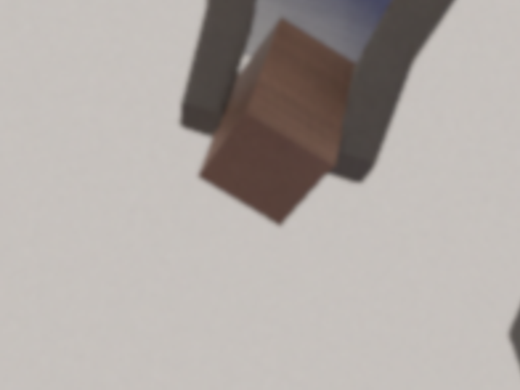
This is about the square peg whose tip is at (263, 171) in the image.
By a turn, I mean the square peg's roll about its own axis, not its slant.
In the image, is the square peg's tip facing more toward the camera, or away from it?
Toward
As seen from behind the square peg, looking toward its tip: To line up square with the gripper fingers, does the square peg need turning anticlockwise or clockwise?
Clockwise
